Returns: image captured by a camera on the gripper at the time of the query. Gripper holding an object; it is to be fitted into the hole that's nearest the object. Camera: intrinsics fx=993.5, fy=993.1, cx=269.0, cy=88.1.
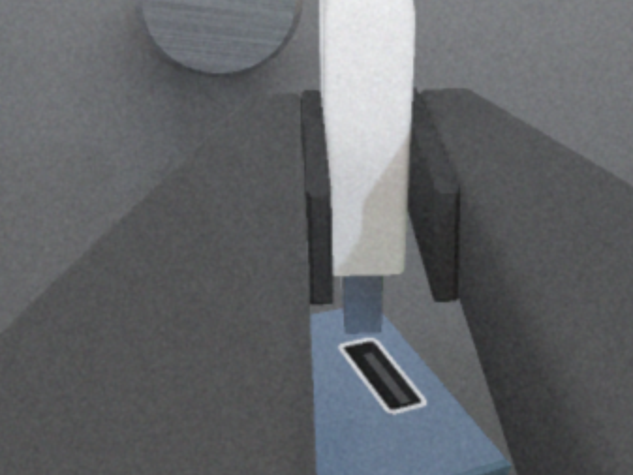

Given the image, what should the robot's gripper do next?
Tilt the object's top 8° right and 9° farther from the camera, pivoting on its tip. Turn it 26° counterclockwise, as seen from its top. Move the object 4.7 mm right. Then slide it straight in.

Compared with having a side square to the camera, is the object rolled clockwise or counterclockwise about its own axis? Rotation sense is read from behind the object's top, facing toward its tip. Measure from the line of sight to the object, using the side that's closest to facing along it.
counterclockwise

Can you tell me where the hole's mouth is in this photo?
(381, 374)

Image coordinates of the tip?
(359, 300)

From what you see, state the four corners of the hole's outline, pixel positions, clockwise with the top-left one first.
(341, 347), (373, 340), (423, 402), (390, 411)

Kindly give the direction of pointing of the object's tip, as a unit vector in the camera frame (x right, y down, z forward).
[0.04, 0.85, 0.53]

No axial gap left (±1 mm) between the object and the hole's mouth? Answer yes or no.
no

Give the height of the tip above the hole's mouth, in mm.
10.6

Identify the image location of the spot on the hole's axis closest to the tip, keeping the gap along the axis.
(396, 308)

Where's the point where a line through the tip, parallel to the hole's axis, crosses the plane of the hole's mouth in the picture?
(345, 365)

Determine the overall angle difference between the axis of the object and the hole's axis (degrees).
12
